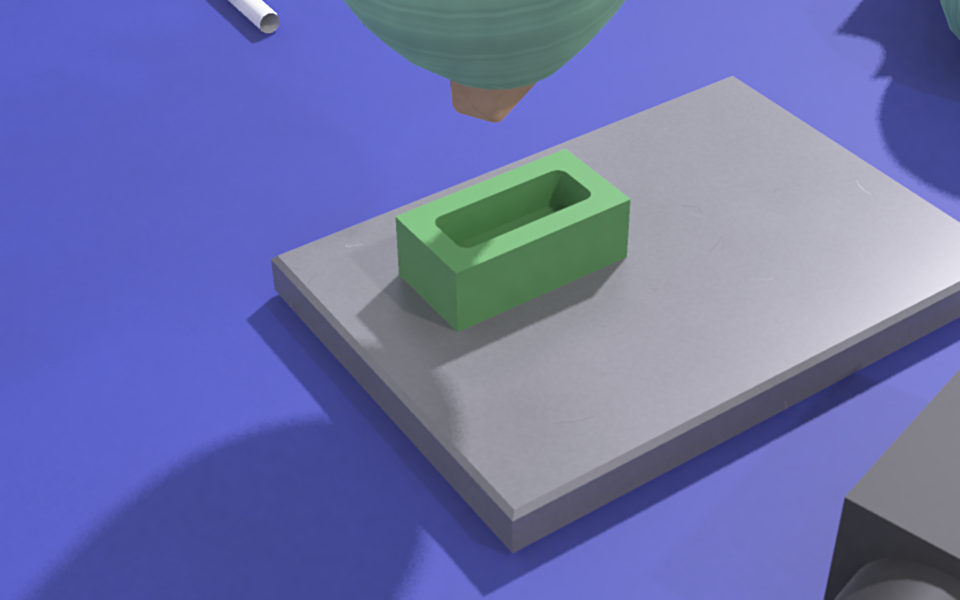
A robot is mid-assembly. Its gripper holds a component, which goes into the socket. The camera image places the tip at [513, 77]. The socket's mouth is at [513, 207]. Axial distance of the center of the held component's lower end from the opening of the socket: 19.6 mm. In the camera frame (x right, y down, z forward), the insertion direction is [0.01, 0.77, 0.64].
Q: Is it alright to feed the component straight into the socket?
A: No. Swing the component's tail end 3.5° to the right and 2.7° further from the camera, pivoting on its tip. Turn it 25.7° clockwise, as seen from its tail end. Shift the component 4 mm nearer to the camera. Then guide it straight in.
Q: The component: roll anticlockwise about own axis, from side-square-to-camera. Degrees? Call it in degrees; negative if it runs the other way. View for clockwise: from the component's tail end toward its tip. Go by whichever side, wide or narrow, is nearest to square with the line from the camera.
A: -31.7
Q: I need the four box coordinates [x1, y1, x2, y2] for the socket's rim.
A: [429, 167, 595, 250]
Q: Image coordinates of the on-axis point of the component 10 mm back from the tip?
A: [509, 16]
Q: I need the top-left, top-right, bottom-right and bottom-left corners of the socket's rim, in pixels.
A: [429, 220], [560, 167], [595, 195], [463, 250]
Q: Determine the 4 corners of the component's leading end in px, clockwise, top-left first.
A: [527, 34], [571, 45], [498, 124], [453, 111]
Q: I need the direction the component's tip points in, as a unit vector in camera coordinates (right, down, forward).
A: [0.07, 0.74, 0.67]
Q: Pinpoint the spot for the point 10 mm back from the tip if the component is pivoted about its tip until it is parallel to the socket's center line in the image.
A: [513, 14]
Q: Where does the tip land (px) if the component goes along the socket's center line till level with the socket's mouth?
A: [513, 192]
